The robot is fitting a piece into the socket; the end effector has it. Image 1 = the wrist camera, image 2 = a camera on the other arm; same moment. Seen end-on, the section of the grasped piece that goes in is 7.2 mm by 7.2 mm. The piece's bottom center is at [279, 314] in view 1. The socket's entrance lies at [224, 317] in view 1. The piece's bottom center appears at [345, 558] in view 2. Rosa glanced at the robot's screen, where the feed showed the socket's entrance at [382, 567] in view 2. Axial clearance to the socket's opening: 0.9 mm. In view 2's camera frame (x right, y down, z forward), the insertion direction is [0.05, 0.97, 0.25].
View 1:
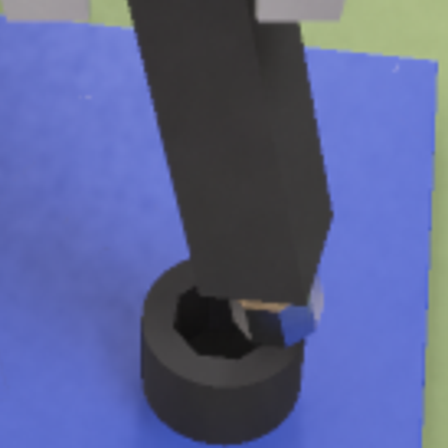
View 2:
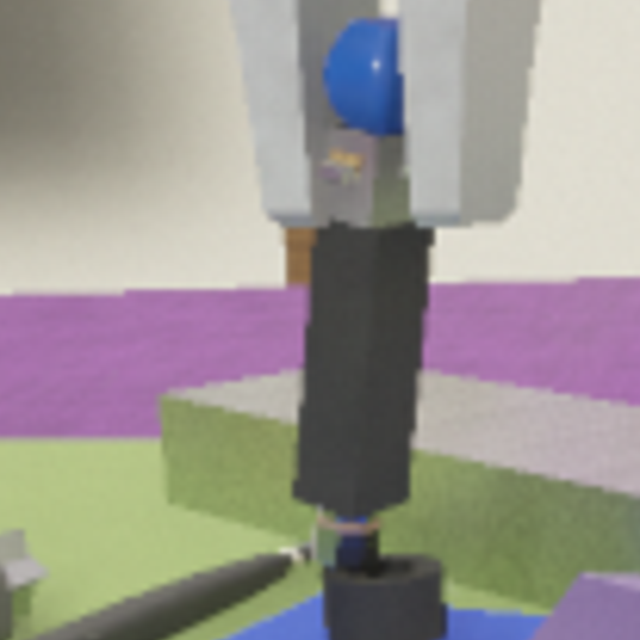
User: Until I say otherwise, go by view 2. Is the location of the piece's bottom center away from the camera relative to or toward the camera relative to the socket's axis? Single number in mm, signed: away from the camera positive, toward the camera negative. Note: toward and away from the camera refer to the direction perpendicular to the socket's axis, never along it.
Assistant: 2.2
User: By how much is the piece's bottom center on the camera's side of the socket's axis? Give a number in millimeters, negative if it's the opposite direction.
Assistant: -2.2
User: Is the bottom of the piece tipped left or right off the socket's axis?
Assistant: left
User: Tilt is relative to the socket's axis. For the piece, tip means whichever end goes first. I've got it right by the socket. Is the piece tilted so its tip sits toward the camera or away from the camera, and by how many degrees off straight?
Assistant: Tip away from the camera, 8°
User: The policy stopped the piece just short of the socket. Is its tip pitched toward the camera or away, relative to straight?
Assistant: Its tip is pitched away from the camera.
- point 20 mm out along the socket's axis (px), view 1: [231, 155]
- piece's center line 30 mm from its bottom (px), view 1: [223, 43]
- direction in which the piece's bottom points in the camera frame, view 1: [0.18, 0.80, 0.58]
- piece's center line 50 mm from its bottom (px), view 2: [383, 134]
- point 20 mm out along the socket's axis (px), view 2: [371, 398]
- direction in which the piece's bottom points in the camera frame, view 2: [-0.10, 0.92, 0.37]
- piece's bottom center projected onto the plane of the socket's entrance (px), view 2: [345, 565]
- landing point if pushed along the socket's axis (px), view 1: [279, 320]
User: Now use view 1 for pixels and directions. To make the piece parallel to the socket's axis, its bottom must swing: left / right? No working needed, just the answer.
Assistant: left
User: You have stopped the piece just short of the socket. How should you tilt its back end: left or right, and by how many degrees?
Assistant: Right, 11°
